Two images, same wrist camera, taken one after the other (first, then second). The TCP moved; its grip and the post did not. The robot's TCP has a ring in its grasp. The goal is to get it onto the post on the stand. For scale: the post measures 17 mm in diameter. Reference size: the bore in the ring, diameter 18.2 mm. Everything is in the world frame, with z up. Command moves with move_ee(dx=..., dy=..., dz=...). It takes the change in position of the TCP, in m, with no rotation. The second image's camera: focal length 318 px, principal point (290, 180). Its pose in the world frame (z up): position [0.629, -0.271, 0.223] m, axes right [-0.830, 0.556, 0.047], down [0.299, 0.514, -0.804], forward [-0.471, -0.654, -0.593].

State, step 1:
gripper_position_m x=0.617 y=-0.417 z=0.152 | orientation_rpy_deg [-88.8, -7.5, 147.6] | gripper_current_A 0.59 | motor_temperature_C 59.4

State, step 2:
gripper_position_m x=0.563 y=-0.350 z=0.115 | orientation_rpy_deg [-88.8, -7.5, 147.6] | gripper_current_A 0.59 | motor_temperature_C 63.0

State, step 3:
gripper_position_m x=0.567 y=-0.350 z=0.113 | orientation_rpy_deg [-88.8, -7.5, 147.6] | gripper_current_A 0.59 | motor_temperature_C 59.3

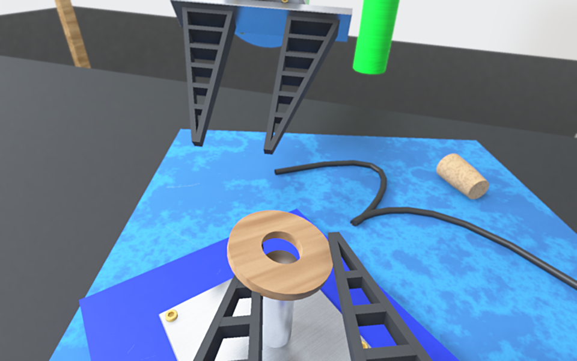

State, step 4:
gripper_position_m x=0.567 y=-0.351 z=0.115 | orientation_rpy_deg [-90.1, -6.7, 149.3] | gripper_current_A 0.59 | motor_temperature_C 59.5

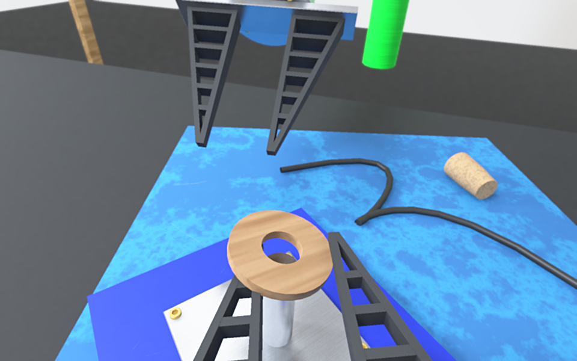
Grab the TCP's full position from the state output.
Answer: x=0.567 y=-0.351 z=0.115
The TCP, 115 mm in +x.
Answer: move_ee(dx=0.115, dy=0.000, dz=0.000)
